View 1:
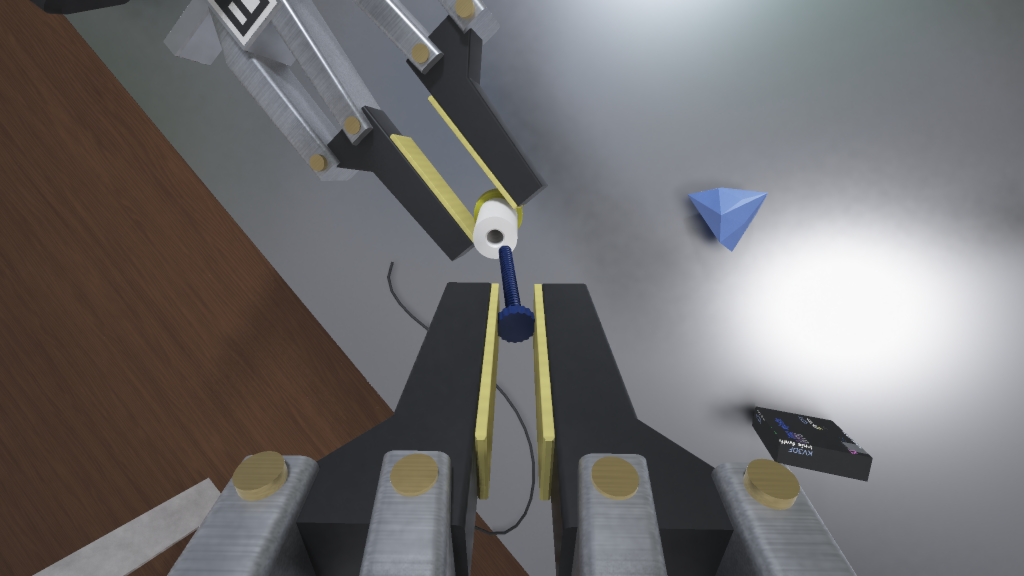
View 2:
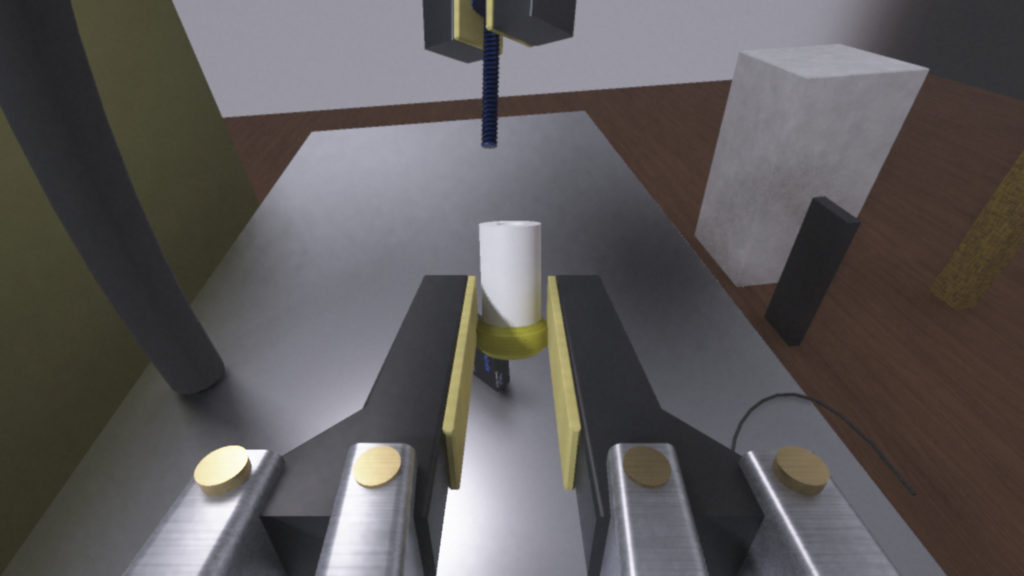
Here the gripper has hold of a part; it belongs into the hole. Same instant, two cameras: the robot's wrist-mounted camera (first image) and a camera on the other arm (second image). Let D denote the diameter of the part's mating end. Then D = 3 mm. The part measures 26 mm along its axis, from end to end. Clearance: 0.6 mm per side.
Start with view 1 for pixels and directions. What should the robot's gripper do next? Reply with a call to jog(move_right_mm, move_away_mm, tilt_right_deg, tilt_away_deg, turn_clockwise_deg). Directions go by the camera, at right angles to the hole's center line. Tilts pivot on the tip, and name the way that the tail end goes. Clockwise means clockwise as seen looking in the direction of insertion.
jog(-2.6, 2.2, -7, -10, 0)
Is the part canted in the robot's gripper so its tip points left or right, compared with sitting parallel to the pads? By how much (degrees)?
left, 6°
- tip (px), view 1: [504, 250]
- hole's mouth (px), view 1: [495, 238]
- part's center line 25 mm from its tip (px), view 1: [515, 324]
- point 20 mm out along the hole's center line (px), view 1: [490, 270]
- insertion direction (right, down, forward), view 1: [0.01, -0.44, 0.90]
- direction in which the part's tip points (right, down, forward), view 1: [-0.09, -0.59, 0.80]
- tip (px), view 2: [489, 146]
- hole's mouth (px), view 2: [510, 223]
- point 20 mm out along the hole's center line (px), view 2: [508, 105]
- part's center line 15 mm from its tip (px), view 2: [491, 59]
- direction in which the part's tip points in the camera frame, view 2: [-0.02, 1.00, 0.04]
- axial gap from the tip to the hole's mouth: 13.4 mm
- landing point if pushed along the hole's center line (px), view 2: [491, 223]
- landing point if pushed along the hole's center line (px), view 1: [506, 230]
